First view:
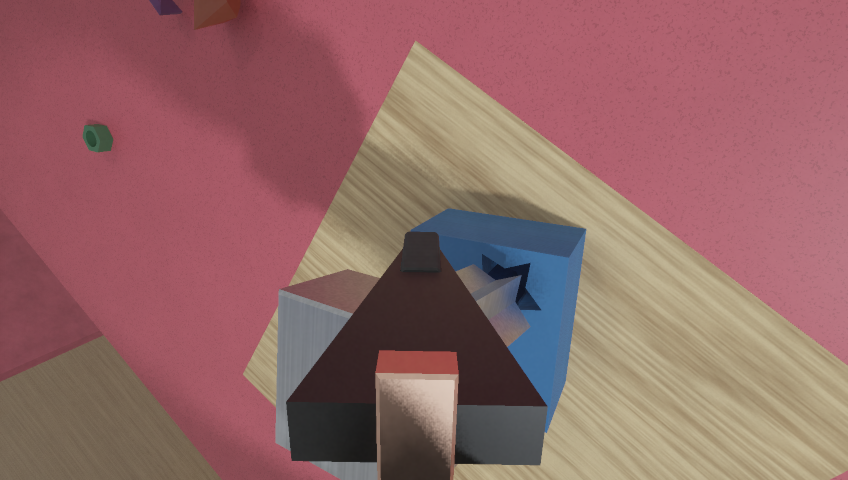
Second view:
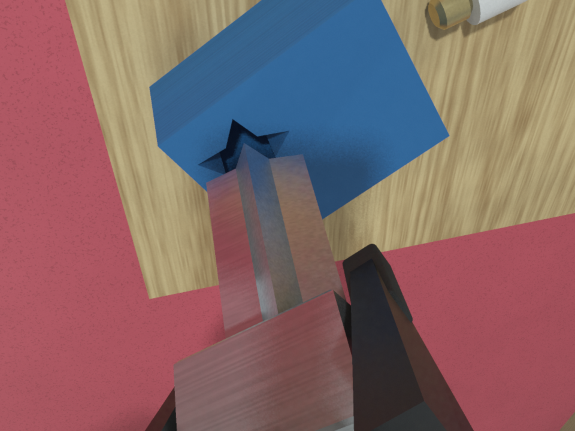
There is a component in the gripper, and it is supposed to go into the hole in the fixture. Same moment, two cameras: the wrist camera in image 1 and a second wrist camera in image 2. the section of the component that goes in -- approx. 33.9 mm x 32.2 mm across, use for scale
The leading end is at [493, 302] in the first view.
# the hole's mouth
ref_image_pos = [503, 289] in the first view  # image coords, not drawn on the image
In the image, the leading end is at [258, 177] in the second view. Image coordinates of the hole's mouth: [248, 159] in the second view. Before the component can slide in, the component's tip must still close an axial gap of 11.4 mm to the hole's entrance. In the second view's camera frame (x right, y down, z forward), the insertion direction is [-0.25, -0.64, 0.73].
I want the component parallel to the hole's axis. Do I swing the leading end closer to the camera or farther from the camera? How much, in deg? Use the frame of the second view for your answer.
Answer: 8° farther
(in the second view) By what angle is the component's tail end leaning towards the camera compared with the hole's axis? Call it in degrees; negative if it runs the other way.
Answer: -8
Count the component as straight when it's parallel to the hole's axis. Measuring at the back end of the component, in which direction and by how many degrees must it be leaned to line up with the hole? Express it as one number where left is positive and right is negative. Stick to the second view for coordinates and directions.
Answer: -6°
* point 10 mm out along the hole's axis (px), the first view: [495, 298]
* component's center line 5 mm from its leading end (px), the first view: [488, 305]
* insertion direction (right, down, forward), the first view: [0.45, -0.29, 0.85]
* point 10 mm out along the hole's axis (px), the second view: [254, 176]
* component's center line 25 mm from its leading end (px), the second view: [270, 233]
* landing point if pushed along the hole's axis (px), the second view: [251, 158]
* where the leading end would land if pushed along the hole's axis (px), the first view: [502, 291]
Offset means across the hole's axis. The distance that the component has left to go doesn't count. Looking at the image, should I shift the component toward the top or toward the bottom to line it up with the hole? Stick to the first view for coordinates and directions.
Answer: Shift it toward the top of the image.
